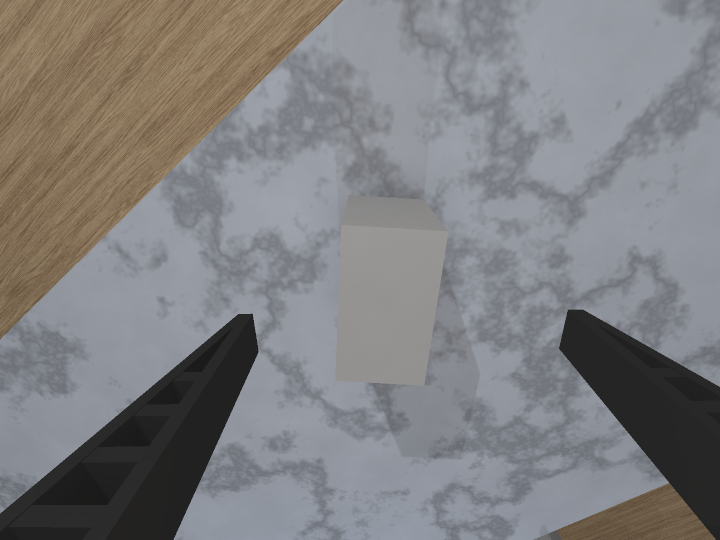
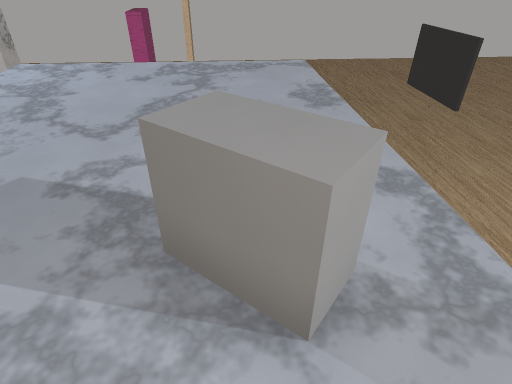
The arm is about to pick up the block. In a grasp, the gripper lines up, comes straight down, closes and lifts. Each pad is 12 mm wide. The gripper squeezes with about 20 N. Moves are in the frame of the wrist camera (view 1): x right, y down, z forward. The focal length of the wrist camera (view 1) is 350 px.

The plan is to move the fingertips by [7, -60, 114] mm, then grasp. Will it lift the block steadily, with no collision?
No.
